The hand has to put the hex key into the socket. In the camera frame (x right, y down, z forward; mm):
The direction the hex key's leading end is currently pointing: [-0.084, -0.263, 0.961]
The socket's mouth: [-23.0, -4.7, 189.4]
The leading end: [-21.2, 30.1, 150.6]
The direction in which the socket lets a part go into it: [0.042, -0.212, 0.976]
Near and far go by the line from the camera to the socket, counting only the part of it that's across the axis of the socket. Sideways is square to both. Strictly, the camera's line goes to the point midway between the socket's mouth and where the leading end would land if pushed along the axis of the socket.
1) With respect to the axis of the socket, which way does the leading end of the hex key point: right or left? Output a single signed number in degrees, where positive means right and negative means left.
-7.8

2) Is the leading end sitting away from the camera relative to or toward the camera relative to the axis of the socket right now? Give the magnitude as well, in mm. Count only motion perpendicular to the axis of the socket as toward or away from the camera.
20.2 mm away

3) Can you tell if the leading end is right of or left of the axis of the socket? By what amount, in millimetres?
16.4 mm right
